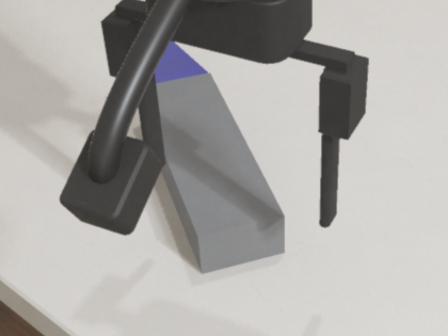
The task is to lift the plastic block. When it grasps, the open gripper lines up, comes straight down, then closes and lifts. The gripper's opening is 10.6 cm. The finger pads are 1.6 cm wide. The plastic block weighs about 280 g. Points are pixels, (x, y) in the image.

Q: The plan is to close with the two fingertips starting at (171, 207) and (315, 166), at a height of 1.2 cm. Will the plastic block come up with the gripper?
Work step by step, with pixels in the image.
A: Way in: clear.
The fingers overlap it by 2.1 cm from their tips.
Width at the pads: 5.6 cm
Once gripped, the pads press on it head-on.
Weight: about 280 g
Center of mass: (206, 165), 2.7 cm horizontally from the middle of where it's gripped
The pads can hold that.
Answer: Yes
